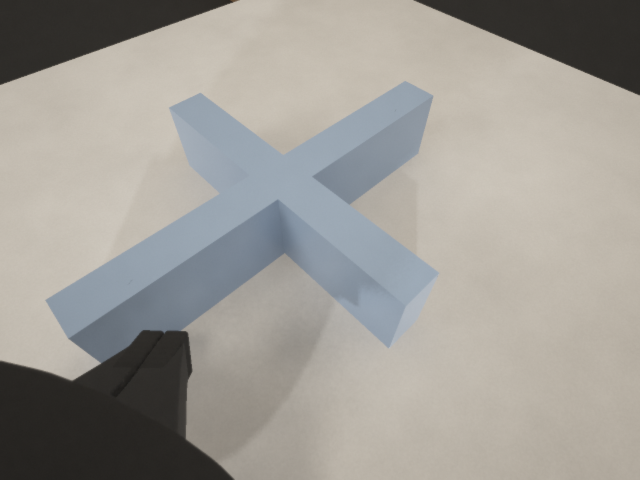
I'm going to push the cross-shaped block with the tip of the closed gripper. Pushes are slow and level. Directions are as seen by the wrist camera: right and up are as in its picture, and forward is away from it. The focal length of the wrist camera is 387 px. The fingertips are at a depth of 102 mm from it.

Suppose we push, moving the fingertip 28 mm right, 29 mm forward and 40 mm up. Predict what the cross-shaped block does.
It slides along with almost no turn.
